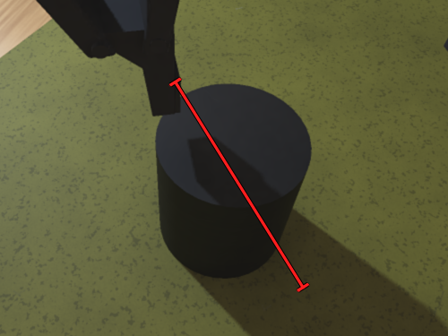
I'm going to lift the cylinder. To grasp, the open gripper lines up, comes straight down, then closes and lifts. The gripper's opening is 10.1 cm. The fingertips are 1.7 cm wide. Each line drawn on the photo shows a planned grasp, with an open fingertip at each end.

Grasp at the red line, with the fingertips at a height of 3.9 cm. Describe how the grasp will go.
It's held firmly, and lifts cleanly.
